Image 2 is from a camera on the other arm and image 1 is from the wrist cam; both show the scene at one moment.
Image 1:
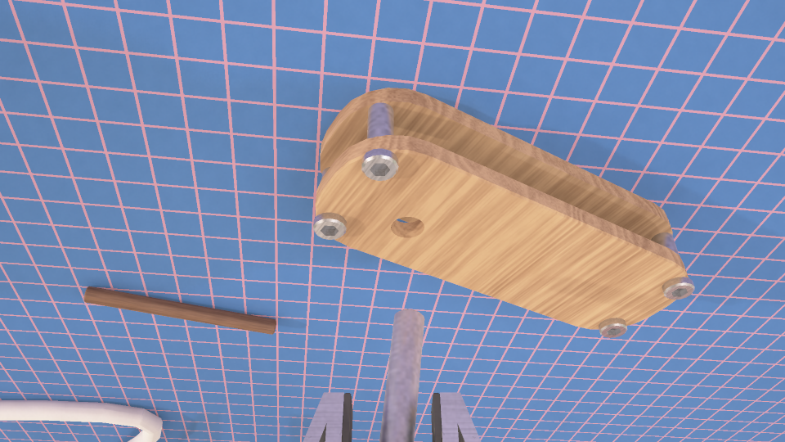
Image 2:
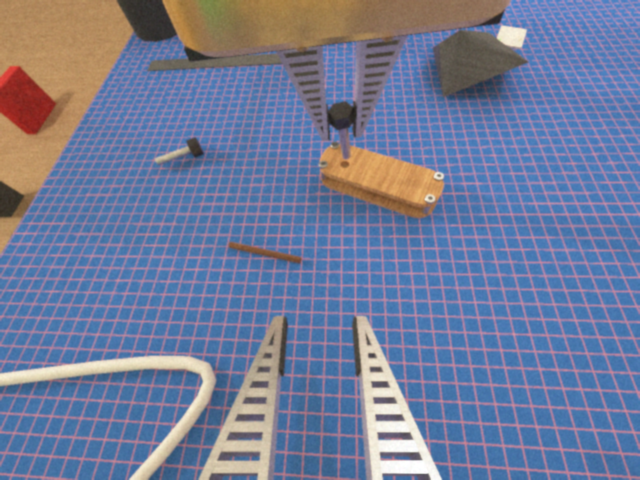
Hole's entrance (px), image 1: (407, 227)
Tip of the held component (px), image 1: (409, 316)
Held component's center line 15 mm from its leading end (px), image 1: (402, 387)
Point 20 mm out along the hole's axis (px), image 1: (409, 312)
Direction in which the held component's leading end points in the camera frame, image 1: [0.10, -0.77, 0.63]
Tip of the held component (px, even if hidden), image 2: (346, 156)
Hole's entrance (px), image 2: (345, 164)
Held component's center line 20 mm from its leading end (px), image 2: (343, 133)
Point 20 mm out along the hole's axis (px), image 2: (345, 143)
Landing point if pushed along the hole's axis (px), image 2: (346, 172)
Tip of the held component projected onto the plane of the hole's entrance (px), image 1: (408, 250)

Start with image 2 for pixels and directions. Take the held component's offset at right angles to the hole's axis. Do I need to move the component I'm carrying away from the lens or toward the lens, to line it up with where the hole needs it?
I need to move it away from the lens.

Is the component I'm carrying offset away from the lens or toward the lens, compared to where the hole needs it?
It's offset toward the lens.

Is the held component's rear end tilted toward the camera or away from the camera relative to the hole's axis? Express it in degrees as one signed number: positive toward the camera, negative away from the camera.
1

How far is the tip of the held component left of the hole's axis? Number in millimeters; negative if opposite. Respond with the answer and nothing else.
-1.2
